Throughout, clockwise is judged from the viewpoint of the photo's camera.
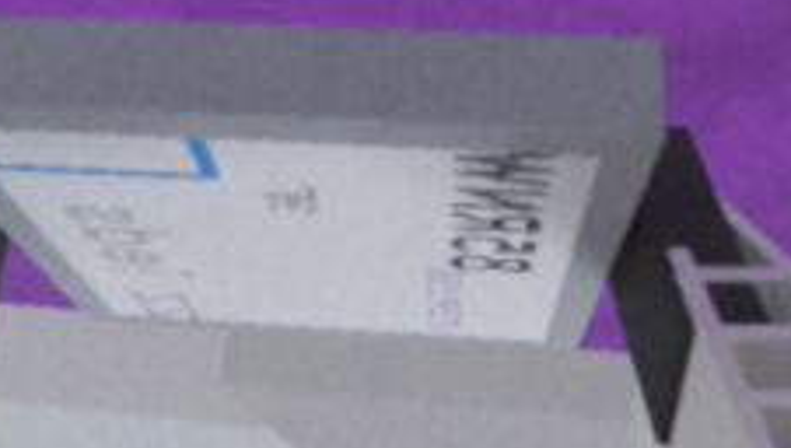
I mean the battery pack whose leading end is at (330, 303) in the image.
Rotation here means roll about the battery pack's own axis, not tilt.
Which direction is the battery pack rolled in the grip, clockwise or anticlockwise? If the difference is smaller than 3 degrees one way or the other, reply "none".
Clockwise
